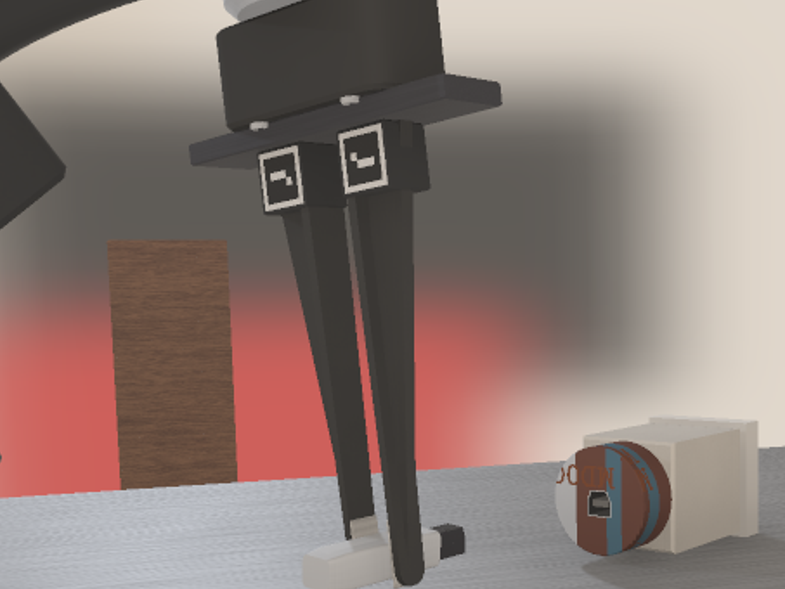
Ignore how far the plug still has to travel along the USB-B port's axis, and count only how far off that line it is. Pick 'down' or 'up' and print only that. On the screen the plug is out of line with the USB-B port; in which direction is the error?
up

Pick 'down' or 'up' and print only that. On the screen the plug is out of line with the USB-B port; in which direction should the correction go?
down

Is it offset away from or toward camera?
Away
